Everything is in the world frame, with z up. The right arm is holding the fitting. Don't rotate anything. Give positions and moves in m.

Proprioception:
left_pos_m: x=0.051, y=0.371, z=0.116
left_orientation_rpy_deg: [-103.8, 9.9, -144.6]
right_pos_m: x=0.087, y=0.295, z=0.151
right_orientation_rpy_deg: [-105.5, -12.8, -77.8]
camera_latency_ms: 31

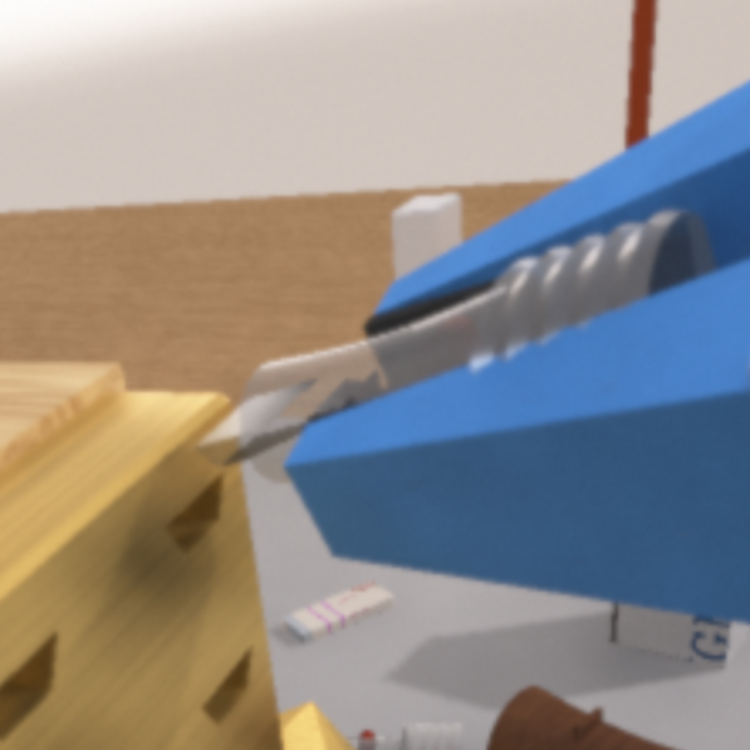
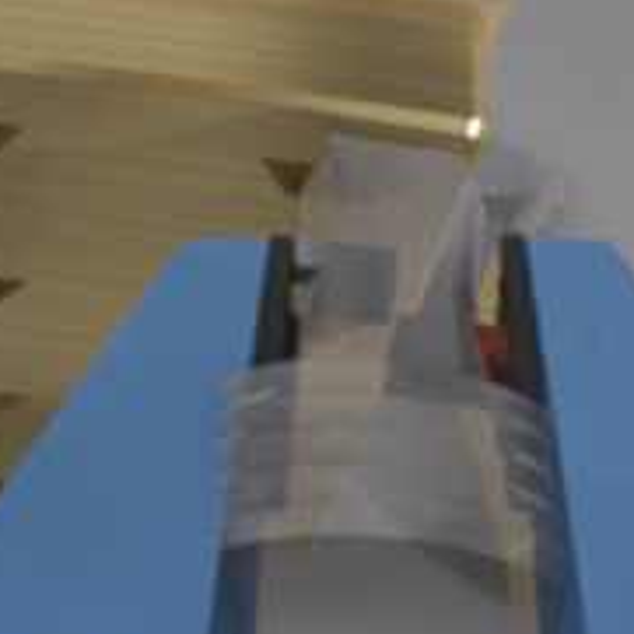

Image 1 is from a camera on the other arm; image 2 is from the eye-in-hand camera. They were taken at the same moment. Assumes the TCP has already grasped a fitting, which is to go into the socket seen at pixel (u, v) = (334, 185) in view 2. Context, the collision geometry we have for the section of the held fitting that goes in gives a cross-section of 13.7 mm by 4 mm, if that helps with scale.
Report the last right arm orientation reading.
[-105.5, -12.8, -77.8]
